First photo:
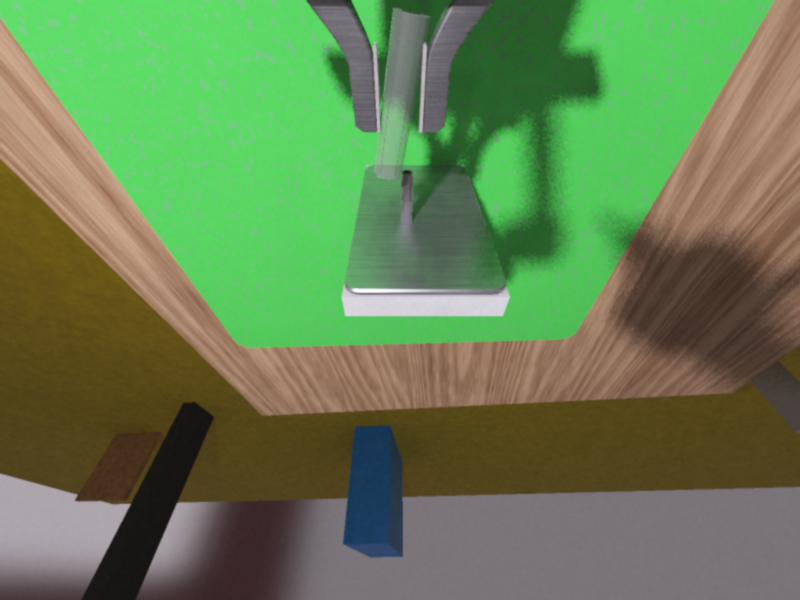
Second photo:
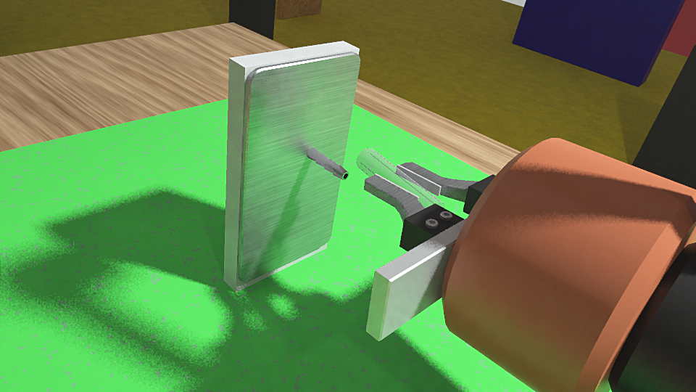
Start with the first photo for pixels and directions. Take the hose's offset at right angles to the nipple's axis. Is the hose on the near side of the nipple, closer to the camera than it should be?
Yes
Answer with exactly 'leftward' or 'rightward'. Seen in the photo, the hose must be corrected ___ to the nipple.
rightward
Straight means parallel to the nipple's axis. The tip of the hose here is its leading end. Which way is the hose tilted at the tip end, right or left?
Left
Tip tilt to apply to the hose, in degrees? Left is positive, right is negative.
-10°
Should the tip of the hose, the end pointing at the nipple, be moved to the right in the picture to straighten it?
Yes
